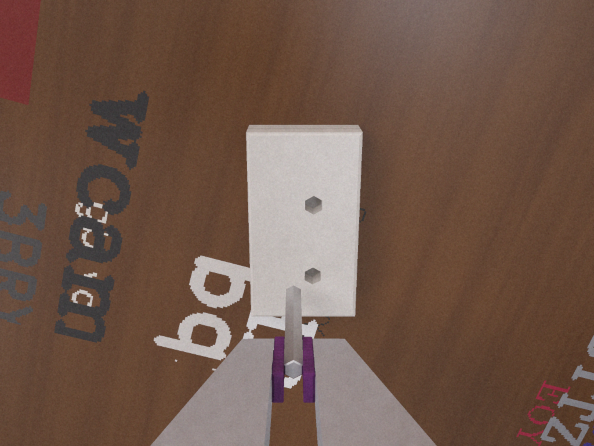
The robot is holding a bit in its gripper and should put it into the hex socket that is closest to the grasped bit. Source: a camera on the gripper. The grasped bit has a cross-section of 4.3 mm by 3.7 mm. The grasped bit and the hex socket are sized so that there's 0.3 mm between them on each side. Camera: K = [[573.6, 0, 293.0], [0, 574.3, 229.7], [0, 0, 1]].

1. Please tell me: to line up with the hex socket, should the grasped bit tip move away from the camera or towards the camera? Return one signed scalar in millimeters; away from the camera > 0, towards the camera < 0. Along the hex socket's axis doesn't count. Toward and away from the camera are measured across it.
-1.6
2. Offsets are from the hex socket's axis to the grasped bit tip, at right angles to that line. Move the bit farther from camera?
No
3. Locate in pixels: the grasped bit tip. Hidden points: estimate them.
(293, 292)
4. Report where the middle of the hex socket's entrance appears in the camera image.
(312, 276)
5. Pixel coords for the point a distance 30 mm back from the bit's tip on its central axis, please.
(293, 358)
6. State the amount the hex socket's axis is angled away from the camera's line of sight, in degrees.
24.7°
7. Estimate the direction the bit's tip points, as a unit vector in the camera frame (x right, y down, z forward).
[0.00, -0.34, 0.94]
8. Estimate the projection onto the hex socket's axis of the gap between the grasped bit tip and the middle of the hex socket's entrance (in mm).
6.2 mm
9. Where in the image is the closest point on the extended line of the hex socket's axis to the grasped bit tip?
(313, 286)
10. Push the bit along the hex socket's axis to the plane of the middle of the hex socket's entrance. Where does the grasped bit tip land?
(293, 282)
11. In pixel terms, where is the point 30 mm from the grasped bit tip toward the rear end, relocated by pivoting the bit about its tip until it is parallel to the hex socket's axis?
(293, 358)
